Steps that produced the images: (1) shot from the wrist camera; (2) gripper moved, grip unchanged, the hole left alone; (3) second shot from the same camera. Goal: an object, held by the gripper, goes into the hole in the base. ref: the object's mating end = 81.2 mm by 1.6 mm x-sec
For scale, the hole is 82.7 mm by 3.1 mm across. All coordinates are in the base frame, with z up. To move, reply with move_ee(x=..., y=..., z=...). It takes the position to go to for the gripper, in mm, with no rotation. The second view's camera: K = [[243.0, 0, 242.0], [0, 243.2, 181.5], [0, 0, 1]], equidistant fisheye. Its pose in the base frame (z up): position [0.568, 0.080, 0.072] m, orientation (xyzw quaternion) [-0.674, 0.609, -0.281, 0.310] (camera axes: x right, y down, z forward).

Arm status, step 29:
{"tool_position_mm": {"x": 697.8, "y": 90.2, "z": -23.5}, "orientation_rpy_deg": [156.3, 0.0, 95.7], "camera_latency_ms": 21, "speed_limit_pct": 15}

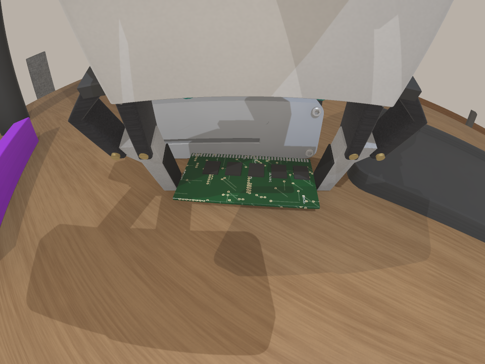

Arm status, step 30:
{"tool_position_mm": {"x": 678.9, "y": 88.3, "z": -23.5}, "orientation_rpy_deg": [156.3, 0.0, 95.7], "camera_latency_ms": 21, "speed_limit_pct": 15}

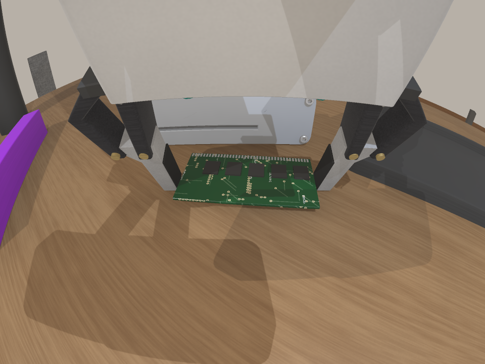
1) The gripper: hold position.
move_ee(x=678.9, y=88.3, z=-23.5)

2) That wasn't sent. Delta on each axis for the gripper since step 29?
{"x": -18.9, "y": -1.9, "z": 0.0}

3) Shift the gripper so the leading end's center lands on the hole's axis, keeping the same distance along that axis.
move_ee(x=675.3, y=123.7, z=-13.5)
